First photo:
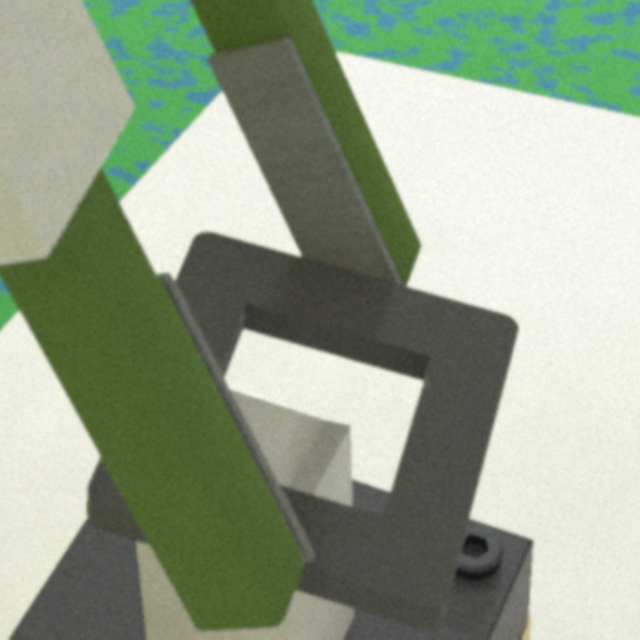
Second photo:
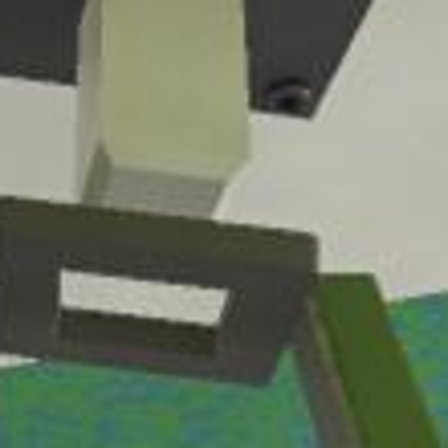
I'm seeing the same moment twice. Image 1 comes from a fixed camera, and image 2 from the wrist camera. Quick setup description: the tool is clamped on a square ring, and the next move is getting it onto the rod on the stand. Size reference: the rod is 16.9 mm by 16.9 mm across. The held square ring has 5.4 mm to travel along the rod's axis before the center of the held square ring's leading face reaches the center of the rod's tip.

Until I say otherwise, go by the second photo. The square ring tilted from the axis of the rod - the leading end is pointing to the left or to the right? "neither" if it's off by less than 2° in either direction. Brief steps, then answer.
Leading end at x=144, y=282
10 mm back along its center line: x=135, y=362
If it were straight, that would be at x=144, y=358
The difference has a component of 9.0 px to the left
At about 8.96 px/mm, that's 9.0 / 8.96 = 1.0 mm
Its back end leans asin(1.0 / 10) = 6° that way, so its leading end points to the right
=> right
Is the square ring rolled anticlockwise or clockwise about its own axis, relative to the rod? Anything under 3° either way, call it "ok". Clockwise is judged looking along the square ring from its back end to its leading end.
anticlockwise
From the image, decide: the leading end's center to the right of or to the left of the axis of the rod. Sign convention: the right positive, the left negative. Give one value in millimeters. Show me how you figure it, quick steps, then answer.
Leading end at x=144, y=282, rod at x=158, y=207
Gap along the axis ≈ 5.4 mm
Pushed straight on, it lands at x=144, y=243
Its miss has a component of 14.1 px to the left
Scale that way ≈ 8.69 px/mm
Offset = 14.1 / 8.69 = 1.6 mm
=> -1.6
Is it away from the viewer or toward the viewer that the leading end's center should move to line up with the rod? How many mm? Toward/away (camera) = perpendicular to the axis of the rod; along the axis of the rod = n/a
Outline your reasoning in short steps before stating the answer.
The second photo: leading end at x=144, y=282, rod at x=158, y=207
The first photo: leading end at x=308, y=431, rod at x=241, y=445
Let g be the gap along the axis, d the offset away from the second photo's camera, and s the offset to the right in the second photo
s ≈ -1.6 mm
In the second photo it looks 8.6 mm out along the axis: 0.81 g + 0.58 d = 8.6
In the first photo it looks 6.6 mm across the axis (right is positive): 0.97 d + 0.26 s = 6.6
Solving: g = 5.4 mm, d = 7.2 mm
=> 7.2 mm toward
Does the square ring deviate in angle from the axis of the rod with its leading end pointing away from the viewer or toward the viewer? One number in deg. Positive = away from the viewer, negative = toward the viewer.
-7
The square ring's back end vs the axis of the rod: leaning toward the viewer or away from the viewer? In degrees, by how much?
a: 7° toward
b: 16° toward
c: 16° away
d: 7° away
d
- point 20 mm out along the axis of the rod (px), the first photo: x=233, y=304
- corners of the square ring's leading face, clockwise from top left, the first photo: x=195, y=253, x=515, y=344, x=438, y=636, x=80, y=525
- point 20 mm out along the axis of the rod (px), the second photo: x=159, y=362
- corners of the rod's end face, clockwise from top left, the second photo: x=113, y=165, x=229, y=181, x=199, y=245, x=91, y=232
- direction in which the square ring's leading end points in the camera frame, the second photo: [0.12, -0.90, 0.42]
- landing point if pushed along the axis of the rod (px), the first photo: x=309, y=467
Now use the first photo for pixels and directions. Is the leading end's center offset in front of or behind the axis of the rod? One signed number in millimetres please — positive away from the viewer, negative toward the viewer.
-3.3
